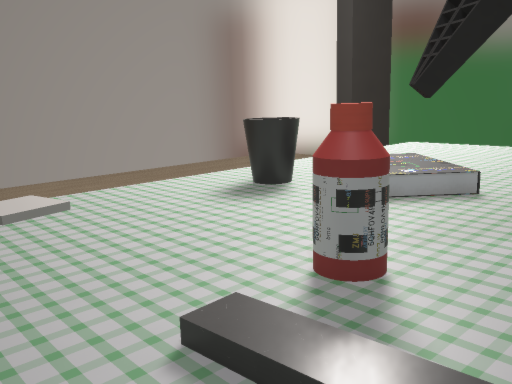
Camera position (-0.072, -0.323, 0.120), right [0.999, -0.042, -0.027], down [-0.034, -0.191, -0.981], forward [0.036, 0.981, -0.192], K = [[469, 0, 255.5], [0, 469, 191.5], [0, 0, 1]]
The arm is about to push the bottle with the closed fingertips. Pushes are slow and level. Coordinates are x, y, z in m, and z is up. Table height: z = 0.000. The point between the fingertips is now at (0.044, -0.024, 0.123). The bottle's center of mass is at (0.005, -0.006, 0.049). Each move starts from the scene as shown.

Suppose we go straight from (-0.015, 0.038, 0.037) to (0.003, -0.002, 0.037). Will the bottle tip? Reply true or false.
false

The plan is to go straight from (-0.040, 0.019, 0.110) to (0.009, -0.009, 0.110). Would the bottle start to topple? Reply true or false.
true

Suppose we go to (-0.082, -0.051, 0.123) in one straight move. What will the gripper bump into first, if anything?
Nothing

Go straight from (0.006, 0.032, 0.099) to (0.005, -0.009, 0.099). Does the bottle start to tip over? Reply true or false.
true

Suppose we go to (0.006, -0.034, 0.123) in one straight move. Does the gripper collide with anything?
No
